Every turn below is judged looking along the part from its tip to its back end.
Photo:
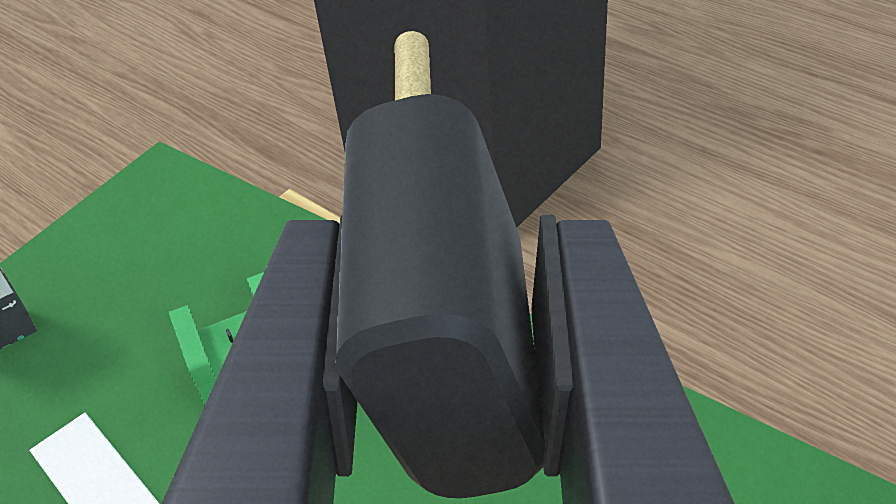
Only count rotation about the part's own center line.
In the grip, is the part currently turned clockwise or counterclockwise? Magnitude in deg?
clockwise, 17°

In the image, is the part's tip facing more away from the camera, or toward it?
away
